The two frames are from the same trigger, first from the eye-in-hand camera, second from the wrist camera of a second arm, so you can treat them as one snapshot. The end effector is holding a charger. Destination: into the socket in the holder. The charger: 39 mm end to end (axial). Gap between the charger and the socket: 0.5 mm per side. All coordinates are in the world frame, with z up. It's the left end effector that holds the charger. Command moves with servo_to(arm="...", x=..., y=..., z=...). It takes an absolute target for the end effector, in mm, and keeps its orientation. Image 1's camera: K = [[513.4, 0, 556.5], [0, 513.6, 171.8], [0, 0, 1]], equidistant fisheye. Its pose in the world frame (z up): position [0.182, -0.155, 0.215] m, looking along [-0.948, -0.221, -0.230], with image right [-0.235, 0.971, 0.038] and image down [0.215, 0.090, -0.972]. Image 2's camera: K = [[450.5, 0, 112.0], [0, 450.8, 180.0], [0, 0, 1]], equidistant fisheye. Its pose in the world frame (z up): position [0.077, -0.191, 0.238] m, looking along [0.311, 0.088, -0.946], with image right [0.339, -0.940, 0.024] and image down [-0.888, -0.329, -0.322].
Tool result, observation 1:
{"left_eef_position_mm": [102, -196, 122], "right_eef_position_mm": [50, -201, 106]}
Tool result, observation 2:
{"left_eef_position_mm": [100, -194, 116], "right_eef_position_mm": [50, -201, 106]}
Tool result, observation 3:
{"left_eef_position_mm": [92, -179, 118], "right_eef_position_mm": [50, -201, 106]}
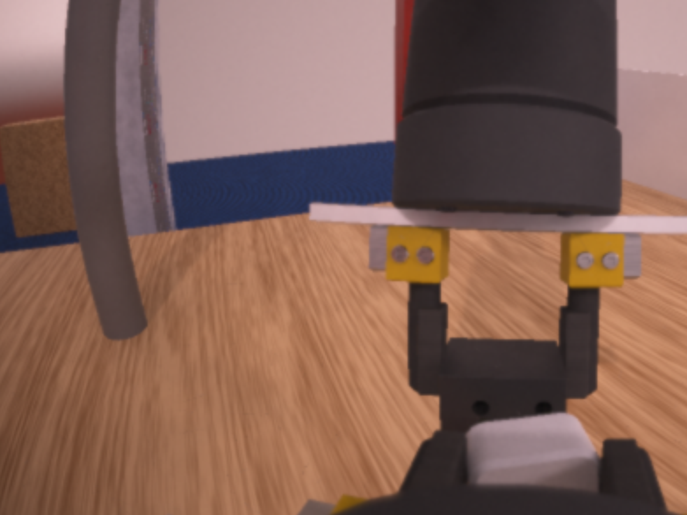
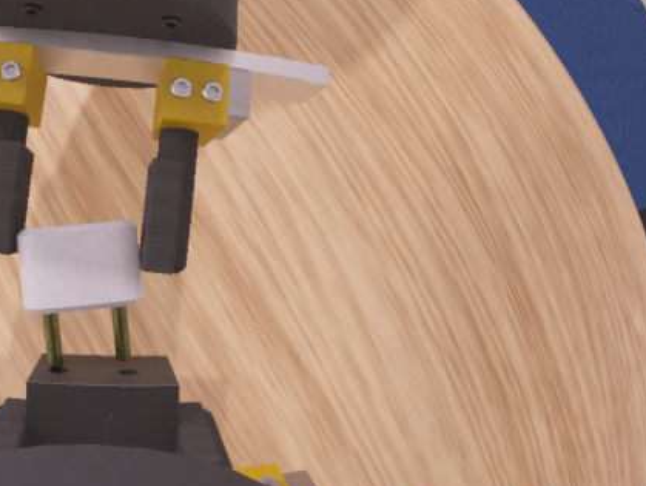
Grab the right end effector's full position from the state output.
[50, -201, 106]

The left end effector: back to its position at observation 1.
servo_to(arm="left", x=102, y=-196, z=122)

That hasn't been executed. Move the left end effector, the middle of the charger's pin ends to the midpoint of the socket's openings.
servo_to(arm="left", x=90, y=-181, z=121)
